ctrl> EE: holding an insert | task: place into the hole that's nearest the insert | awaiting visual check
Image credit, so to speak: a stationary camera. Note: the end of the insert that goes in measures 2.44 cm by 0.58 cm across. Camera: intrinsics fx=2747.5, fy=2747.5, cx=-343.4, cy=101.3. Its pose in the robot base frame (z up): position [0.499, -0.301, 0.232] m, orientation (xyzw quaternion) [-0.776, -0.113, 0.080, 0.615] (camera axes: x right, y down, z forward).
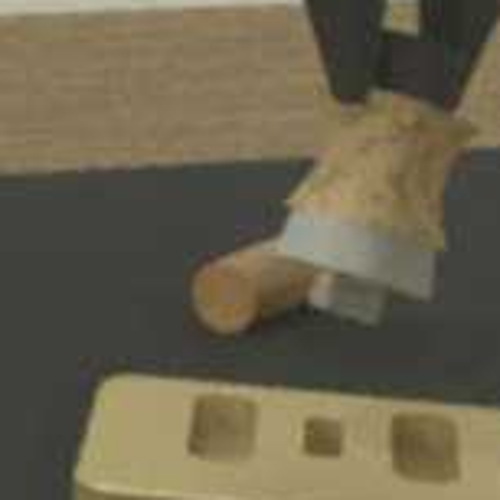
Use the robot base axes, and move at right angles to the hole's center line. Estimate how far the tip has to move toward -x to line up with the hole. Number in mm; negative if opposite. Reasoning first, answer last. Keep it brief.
Move to the right ≈ -2.3 mm, along [1.00, 0.02, 0.00]
Move further from the camera ≈ -4.8 mm, along [-0.02, 1.00, 0.00]
x: -2.3 × 1.0 + -4.8 × -0.02 = -2.2 mm
Answer: 2.2

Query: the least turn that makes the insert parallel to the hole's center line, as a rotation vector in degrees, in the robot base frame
[19, -10, 0]

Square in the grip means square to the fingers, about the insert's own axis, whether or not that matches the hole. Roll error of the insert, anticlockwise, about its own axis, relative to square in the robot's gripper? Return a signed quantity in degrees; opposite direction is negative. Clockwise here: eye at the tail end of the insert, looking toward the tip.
-1

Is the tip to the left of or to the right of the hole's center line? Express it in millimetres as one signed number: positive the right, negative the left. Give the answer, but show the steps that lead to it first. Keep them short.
Tip at (342, 314), hole at (323, 436)
Gap along the axis ≈ 28.7 mm
Pushed straight in, it lands at (333, 431)
Its miss has a component of 10.1 px to the right
Scale that way ≈ 4.41 px/mm
Offset = 10.1 / 4.41 = 2.3 mm
Answer: 2.3

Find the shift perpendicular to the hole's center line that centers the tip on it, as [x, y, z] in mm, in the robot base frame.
[-2.2, -4.9, 0.0]

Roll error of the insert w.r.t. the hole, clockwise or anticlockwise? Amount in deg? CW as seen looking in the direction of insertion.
34° clockwise

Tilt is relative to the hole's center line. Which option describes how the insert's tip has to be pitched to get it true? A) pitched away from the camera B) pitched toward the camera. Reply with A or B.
A

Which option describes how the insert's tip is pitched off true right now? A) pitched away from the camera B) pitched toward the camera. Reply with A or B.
B

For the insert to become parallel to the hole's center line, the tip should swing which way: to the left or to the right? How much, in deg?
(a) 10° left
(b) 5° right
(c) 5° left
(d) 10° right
d

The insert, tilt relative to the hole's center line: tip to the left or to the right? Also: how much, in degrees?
10° left

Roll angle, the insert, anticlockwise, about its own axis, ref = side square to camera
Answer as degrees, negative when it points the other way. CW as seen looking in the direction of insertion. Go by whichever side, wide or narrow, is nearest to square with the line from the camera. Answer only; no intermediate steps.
-31
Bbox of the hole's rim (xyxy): [302, 417, 343, 457]
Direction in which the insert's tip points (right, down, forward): [-0.27, 0.96, -0.04]
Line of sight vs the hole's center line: 70°
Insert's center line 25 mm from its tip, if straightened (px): (350, 210)
